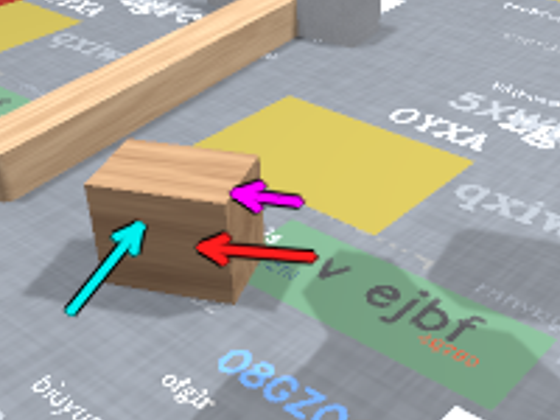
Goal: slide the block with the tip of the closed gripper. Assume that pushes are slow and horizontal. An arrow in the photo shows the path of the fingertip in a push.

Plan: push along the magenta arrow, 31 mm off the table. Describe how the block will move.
It slides along with almost no turn.
